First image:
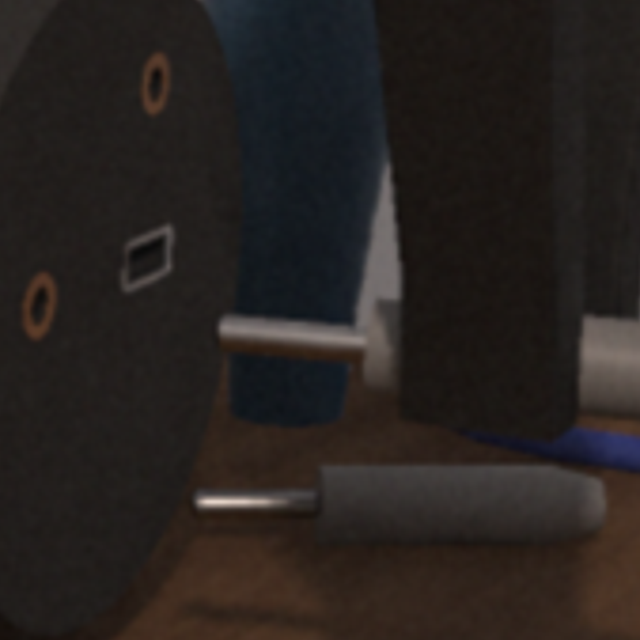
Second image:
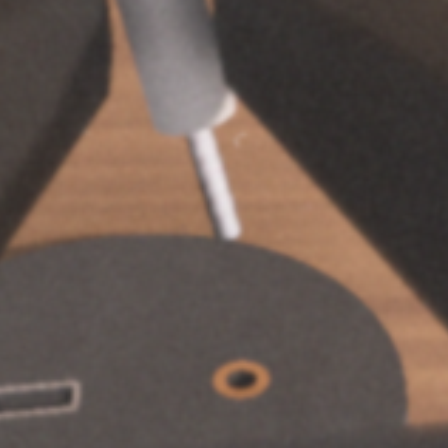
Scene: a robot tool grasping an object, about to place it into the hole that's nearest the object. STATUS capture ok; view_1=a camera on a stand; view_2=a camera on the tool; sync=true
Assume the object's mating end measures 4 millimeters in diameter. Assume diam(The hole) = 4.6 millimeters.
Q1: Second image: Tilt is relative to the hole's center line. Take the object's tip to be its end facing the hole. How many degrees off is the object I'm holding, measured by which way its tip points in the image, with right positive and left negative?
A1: 10°
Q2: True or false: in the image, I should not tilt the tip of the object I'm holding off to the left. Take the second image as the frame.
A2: False
